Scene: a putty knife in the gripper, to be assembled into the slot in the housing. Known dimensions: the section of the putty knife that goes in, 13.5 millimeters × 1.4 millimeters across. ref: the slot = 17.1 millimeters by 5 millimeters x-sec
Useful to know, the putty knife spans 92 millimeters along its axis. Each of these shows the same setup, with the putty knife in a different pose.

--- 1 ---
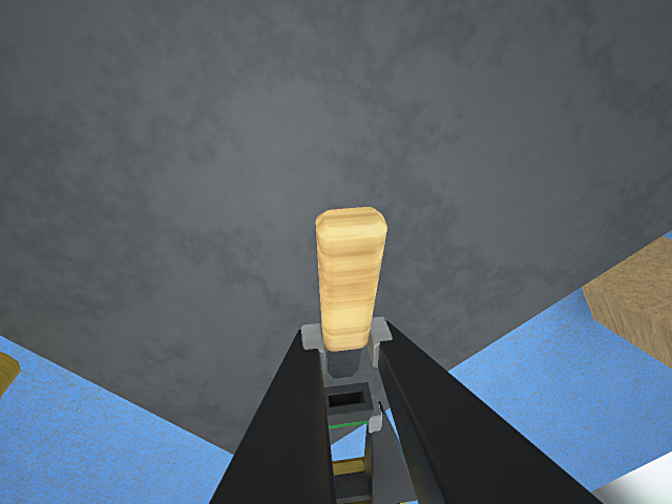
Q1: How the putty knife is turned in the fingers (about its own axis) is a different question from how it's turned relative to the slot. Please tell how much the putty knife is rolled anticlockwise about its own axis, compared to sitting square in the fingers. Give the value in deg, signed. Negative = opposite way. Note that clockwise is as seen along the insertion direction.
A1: 0
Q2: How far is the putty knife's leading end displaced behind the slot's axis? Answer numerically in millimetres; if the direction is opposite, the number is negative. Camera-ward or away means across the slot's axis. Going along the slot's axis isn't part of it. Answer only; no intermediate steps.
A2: +4.2
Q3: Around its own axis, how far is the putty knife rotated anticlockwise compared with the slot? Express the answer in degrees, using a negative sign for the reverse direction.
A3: 0
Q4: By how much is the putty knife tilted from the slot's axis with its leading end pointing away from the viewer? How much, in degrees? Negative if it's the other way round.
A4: -3
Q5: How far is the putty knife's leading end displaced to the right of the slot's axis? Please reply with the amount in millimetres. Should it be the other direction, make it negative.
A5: -2.9
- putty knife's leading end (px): (342, 376)
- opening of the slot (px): (346, 398)
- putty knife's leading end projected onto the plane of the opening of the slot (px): (341, 388)
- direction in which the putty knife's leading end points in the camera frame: [0.02, 0.70, 0.71]

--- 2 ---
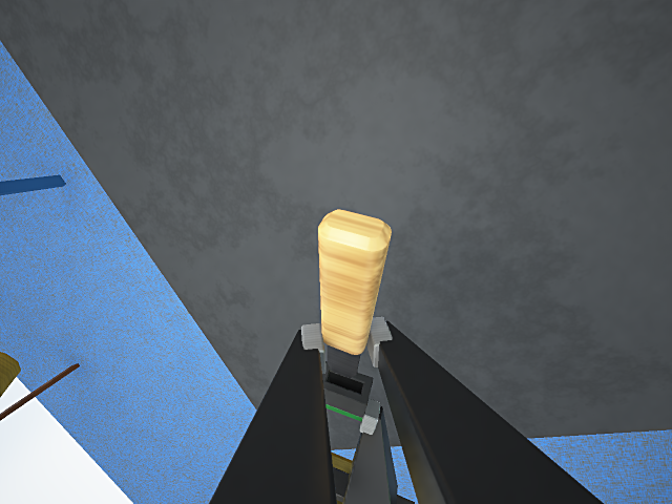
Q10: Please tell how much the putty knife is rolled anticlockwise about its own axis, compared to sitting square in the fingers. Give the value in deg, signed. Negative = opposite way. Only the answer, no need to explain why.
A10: -29
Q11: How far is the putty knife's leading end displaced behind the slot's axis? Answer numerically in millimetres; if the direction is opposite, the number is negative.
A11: +0.8
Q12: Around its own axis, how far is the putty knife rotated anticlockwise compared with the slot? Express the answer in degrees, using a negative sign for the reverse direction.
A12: -3
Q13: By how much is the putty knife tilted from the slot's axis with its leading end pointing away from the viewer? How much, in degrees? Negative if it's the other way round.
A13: 0
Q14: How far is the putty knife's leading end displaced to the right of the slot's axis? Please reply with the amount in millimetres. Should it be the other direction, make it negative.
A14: -2.0
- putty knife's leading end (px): (341, 374)
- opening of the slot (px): (345, 381)
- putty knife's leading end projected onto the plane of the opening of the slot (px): (340, 379)
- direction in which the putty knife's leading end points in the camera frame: [0.00, 0.68, 0.74]

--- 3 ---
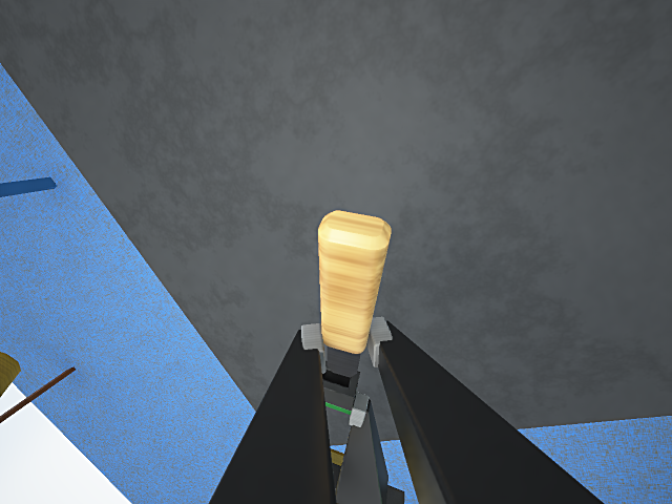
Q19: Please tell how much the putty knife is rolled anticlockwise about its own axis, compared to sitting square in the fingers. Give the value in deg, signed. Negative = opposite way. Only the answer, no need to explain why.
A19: -23
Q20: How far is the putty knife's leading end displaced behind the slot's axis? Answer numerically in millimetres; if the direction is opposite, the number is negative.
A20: -2.0
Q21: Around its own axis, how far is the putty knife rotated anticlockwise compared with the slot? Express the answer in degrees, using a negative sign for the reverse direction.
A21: +2
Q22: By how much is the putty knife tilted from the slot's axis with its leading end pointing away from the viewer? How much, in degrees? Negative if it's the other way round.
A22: 0
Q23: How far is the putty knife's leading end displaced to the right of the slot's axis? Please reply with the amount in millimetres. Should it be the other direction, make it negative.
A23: +4.1
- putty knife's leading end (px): (341, 374)
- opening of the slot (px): (332, 376)
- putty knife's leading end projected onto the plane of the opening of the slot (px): (340, 381)
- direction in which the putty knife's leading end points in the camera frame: [0.00, 0.68, 0.74]

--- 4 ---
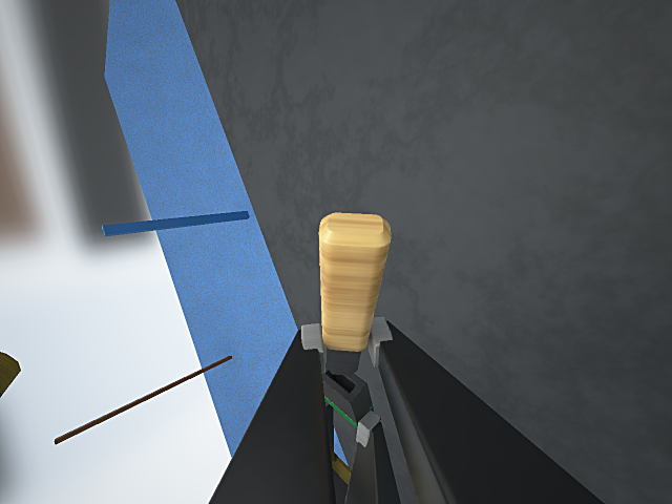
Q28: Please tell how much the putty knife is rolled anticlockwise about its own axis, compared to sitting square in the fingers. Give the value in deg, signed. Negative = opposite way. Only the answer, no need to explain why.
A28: -11
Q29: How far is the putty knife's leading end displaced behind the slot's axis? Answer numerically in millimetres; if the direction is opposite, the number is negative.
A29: -7.1
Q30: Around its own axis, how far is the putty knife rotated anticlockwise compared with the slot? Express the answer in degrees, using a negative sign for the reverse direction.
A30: +38
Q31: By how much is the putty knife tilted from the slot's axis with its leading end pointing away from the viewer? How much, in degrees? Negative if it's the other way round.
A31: +14
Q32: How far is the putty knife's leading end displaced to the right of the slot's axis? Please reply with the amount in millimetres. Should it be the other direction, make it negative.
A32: +1.3
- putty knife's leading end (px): (341, 374)
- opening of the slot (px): (340, 378)
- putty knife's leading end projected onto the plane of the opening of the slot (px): (346, 390)
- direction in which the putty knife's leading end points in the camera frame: [0.00, 0.68, 0.74]

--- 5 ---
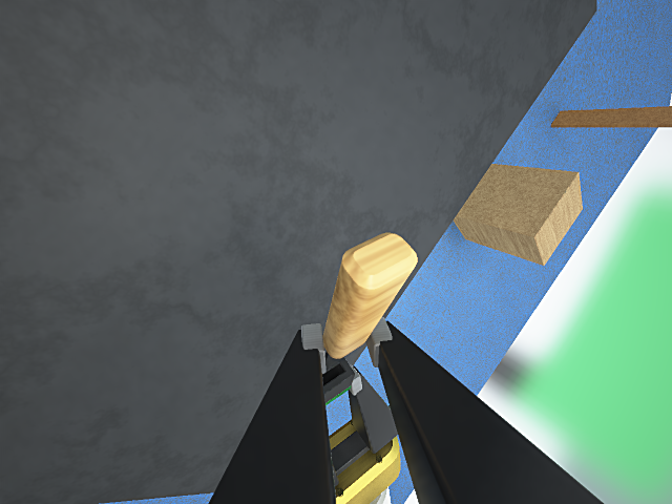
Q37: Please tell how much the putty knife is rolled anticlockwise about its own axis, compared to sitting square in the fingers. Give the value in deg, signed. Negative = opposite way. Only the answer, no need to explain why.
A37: +26
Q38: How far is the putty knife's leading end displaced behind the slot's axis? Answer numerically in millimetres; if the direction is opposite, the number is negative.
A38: -0.9
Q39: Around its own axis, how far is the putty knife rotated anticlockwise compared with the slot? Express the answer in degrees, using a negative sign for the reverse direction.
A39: 0
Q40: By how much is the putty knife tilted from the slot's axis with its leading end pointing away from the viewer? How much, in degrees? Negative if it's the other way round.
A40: +5
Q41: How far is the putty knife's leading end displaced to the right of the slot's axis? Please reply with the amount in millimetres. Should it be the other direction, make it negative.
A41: +1.2
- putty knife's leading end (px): (333, 363)
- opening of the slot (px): (329, 375)
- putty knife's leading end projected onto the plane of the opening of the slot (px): (331, 377)
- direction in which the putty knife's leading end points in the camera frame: [-0.10, 0.56, 0.82]

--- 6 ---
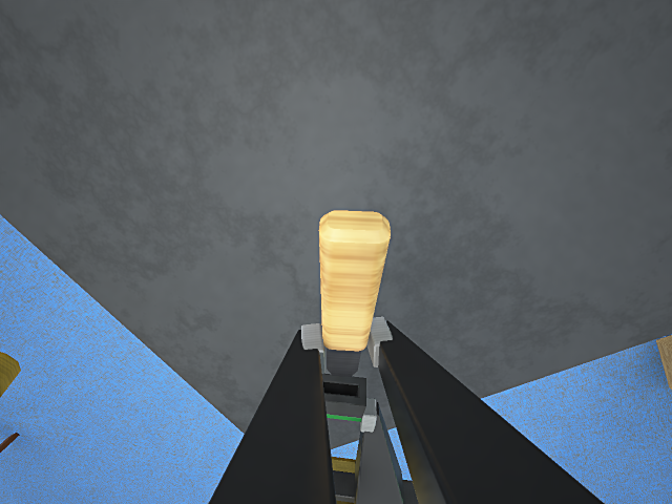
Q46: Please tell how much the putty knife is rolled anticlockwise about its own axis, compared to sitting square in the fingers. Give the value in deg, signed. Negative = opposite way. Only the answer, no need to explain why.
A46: -10
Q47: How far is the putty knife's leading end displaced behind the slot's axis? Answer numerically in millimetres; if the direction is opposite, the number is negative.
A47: +2.2
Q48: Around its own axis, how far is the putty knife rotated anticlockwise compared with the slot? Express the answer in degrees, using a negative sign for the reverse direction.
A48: +2
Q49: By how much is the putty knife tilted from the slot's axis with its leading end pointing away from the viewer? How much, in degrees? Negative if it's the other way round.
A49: -1
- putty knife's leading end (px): (341, 375)
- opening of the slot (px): (340, 388)
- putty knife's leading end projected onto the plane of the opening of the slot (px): (340, 383)
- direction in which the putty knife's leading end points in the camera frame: [0.00, 0.69, 0.73]
